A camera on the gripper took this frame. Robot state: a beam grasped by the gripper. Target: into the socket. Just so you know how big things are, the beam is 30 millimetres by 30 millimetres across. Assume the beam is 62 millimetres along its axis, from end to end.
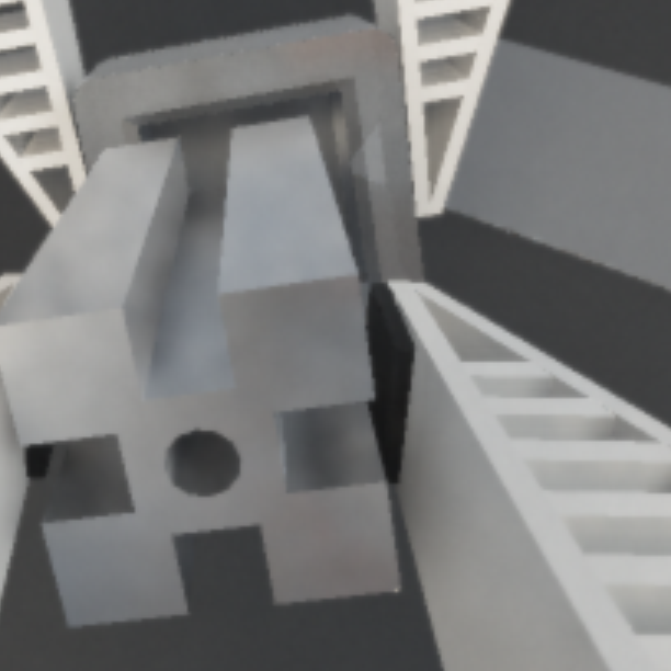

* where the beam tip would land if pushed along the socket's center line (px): [222, 221]

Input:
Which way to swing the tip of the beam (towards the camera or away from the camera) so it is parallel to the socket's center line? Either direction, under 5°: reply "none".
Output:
none

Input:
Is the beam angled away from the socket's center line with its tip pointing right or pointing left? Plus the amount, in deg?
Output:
2° right

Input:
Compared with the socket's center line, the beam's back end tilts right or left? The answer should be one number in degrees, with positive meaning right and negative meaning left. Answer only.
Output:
-2

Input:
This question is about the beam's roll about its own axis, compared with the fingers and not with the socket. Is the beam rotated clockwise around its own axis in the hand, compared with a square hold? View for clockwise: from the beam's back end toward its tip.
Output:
no
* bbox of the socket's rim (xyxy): [136, 92, 369, 317]
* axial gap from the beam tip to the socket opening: 0.4 cm

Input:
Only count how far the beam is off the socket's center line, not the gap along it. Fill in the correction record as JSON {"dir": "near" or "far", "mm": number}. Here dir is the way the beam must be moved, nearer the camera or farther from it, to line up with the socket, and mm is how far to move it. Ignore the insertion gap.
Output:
{"dir": "near", "mm": 1}
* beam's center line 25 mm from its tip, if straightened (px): [224, 292]
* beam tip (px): [222, 230]
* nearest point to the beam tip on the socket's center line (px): [256, 217]
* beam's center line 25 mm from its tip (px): [217, 294]
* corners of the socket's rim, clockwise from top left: [136, 129], [342, 92], [369, 286], [175, 317]
